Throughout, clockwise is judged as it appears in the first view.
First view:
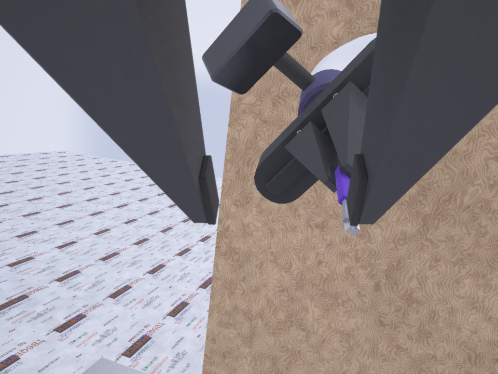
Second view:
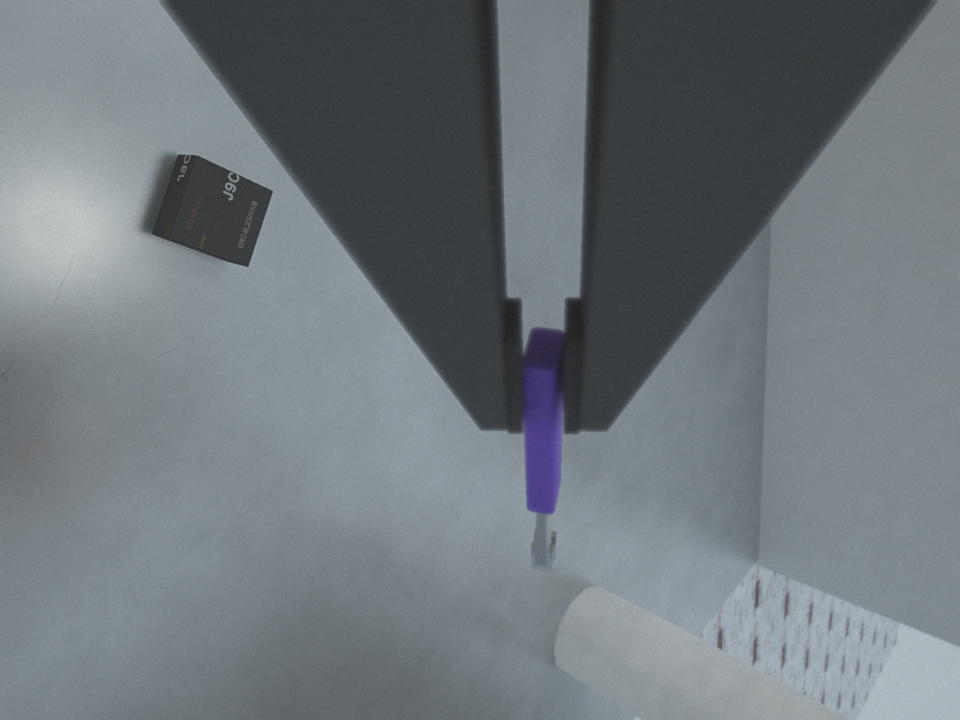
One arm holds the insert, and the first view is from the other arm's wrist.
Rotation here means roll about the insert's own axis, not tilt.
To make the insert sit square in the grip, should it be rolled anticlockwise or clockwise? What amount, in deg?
clockwise, 10°
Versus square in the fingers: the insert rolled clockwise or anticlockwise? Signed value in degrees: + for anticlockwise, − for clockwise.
10
